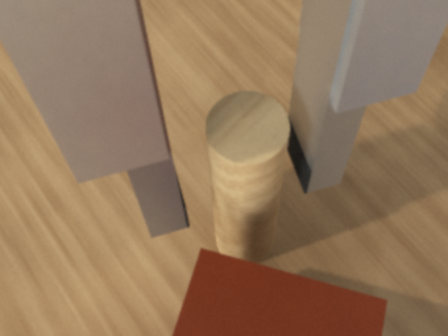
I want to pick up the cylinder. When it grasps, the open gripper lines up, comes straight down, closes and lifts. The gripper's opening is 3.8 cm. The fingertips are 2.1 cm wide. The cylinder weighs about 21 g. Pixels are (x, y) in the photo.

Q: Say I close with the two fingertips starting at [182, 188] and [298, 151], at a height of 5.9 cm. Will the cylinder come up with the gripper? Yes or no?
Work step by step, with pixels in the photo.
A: Way in: clear.
The fingers overlap it by 2.8 cm from their tips.
Width at the pads: 2.2 cm
Once gripped, the pads press on it head-on.
Weight: about 21 g
Center of mass: [246, 192], 0.2 cm horizontally from the middle of where it's gripped
The pads can hold that.
Answer: Yes
